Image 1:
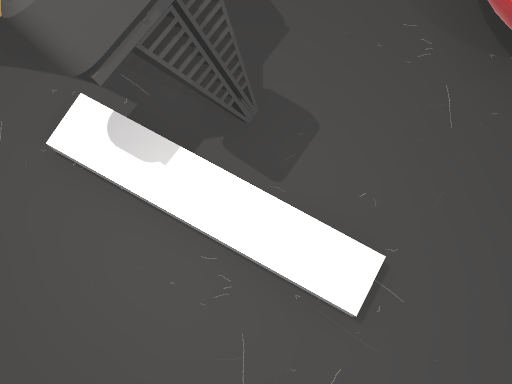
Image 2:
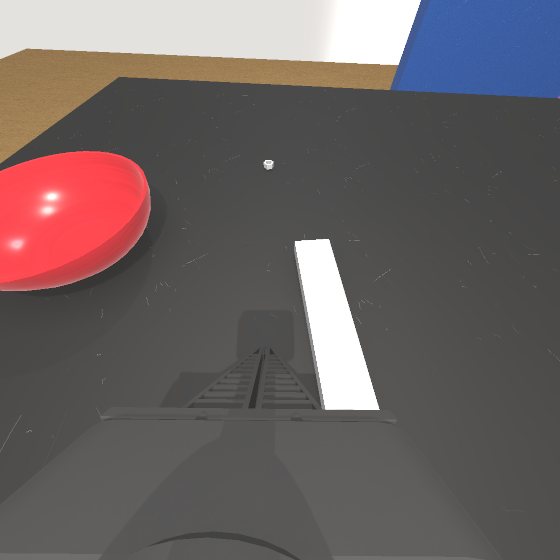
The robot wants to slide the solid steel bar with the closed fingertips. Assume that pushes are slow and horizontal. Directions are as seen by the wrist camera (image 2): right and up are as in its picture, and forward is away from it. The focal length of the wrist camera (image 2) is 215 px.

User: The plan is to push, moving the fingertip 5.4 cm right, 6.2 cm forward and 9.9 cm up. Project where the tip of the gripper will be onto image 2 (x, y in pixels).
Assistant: [318, 240]

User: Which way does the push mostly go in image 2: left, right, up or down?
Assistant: up

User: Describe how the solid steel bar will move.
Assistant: It slides, and turns clockwise by about 15° (seen from above).
